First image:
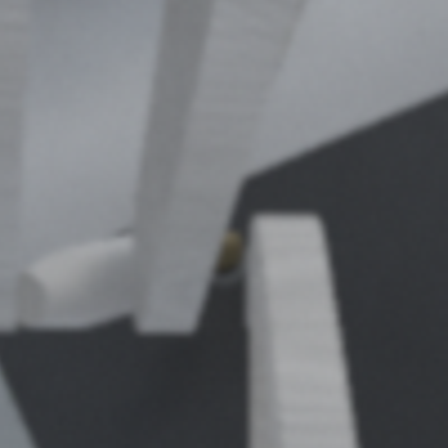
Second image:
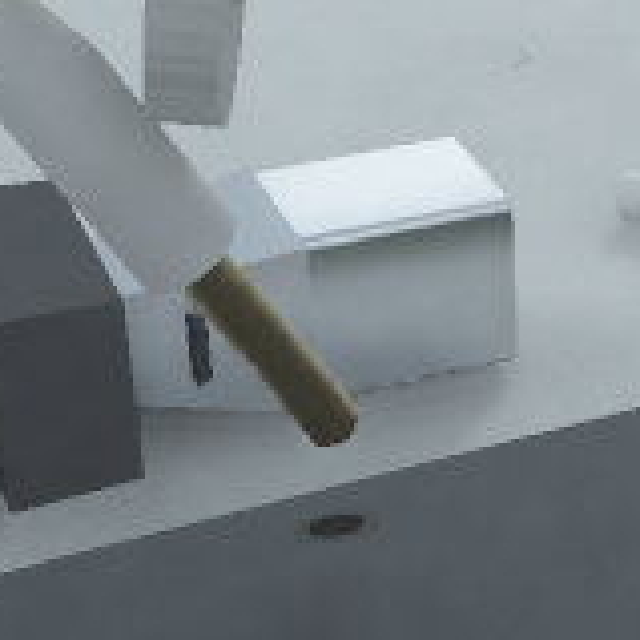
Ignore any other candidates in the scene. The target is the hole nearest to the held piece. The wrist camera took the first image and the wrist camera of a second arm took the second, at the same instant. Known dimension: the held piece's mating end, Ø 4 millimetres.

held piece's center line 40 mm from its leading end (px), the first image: (28, 299)
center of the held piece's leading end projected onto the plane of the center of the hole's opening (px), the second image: (354, 526)
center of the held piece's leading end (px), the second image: (340, 431)
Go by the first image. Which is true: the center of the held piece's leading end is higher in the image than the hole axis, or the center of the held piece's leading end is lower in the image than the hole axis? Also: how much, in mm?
lower, 0.4 mm
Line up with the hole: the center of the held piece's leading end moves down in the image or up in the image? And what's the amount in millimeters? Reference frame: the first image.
up, 0.4 mm
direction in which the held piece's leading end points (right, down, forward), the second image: [0.54, 0.65, 0.54]
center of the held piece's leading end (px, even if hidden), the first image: (231, 248)
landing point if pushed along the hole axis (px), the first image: (235, 261)
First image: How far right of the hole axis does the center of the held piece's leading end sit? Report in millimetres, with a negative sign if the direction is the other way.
+1.4
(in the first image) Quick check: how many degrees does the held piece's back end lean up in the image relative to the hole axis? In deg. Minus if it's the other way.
-17
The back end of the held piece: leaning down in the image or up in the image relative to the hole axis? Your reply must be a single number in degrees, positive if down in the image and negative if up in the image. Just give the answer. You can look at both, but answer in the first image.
+17
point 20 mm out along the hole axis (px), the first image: (211, 220)
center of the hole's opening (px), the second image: (336, 526)
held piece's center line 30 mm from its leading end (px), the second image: (79, 122)
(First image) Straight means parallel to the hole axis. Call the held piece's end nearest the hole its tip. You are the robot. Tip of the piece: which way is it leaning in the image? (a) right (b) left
a
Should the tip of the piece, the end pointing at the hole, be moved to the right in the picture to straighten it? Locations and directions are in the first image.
No
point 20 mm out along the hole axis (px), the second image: (296, 257)
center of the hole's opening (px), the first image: (223, 258)
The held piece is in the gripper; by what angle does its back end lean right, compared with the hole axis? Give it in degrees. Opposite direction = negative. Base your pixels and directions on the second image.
-27
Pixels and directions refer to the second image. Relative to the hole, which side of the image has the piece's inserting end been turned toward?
Right
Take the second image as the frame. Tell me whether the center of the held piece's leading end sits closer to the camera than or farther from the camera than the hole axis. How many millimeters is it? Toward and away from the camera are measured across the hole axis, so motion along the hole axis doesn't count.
closer, 0.5 mm
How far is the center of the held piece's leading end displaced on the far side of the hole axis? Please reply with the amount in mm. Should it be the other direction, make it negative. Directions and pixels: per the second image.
-0.5
